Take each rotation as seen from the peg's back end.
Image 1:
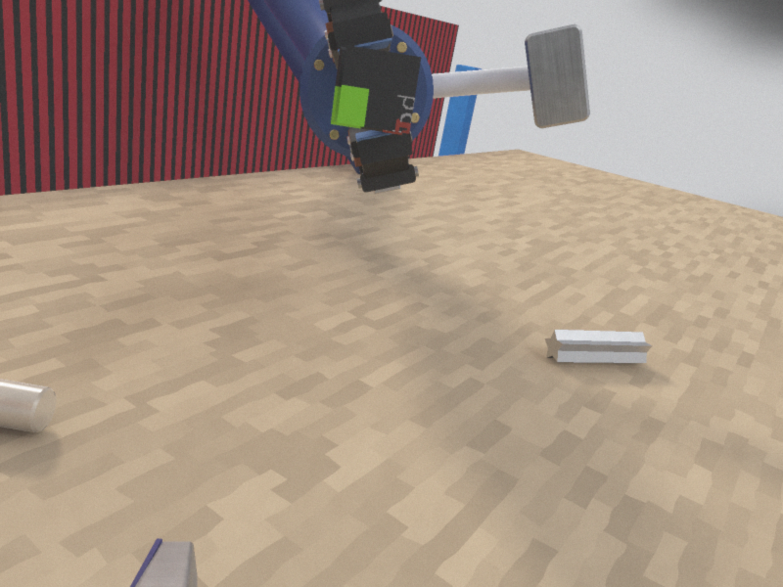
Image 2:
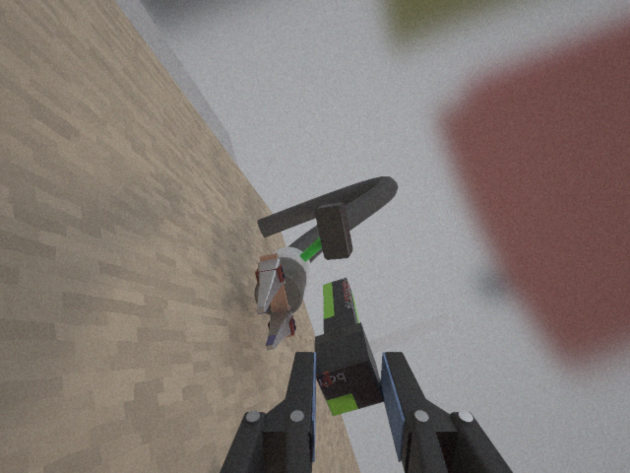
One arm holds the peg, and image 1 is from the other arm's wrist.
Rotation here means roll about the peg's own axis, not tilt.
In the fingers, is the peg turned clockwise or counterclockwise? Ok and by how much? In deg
19.8° counterclockwise

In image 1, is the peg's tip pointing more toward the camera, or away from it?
toward

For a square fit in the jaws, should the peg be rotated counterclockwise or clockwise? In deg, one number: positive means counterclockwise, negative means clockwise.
-19.8
